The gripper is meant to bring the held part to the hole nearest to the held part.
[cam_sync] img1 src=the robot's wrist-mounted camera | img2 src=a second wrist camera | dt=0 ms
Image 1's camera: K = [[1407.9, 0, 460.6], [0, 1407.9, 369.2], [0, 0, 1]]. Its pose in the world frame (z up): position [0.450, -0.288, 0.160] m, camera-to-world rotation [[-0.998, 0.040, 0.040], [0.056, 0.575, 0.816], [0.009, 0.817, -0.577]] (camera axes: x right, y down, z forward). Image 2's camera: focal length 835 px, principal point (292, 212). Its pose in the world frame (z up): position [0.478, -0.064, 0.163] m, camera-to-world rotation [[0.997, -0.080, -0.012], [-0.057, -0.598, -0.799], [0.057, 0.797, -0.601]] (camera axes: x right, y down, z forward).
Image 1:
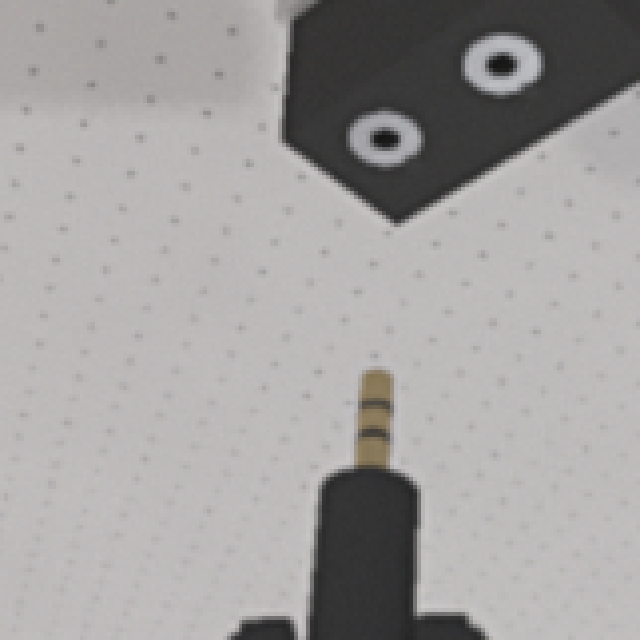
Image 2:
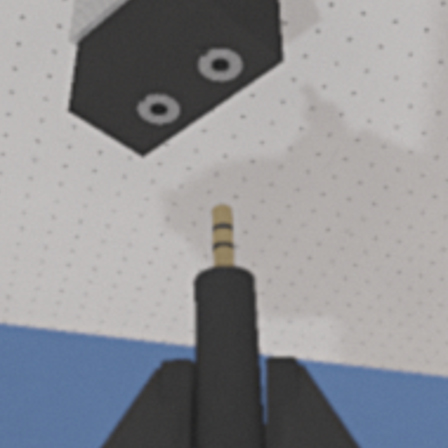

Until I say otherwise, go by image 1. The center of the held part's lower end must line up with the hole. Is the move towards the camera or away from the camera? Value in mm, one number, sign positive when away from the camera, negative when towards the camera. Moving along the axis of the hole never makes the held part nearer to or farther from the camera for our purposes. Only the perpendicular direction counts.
1
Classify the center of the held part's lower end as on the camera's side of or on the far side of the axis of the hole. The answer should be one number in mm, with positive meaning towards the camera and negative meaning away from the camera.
1
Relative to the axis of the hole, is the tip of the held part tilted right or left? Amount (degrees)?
1 degree right
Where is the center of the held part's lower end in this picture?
(377, 375)
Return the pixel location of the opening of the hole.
(385, 139)
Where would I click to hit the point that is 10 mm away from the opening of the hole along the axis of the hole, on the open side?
(383, 204)
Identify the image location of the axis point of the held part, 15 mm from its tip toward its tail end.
(369, 502)
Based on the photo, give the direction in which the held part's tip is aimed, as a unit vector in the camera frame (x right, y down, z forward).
[0.01, -0.79, 0.61]
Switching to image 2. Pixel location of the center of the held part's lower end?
(221, 208)
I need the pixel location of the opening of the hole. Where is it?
(220, 65)
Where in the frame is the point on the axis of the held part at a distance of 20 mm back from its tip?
(226, 315)
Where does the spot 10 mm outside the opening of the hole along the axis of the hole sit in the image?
(220, 102)
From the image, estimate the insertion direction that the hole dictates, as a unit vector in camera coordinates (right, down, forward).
[-0.06, -0.80, 0.60]
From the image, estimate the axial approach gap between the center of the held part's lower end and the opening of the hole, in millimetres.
33
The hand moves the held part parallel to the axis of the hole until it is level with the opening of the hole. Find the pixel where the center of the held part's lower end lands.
(220, 68)
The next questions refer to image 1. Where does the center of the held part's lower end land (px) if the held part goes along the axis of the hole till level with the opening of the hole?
(384, 133)
